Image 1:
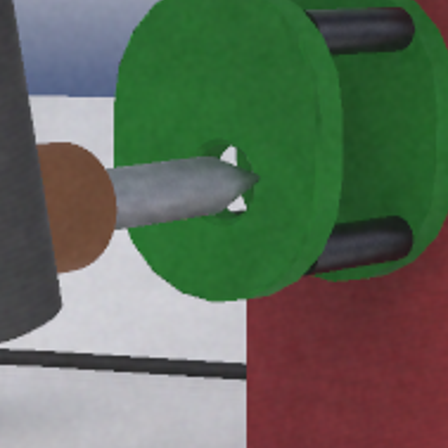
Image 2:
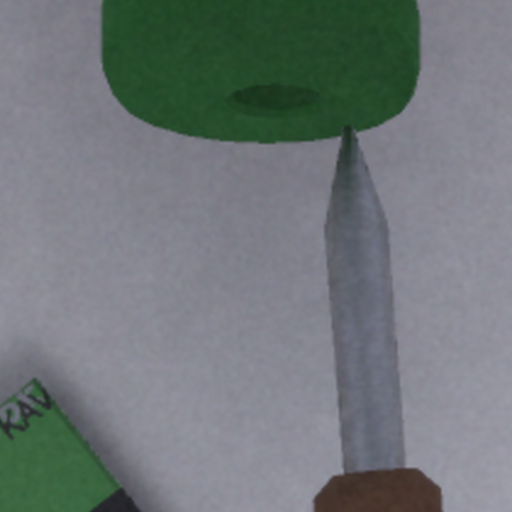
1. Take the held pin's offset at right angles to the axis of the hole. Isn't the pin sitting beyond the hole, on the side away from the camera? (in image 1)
No

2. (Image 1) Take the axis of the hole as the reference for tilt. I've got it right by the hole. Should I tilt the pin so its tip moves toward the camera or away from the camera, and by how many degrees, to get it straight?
Tip toward the camera, 5°

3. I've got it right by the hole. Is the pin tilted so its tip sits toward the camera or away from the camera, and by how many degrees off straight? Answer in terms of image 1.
Tip away from the camera, 5°
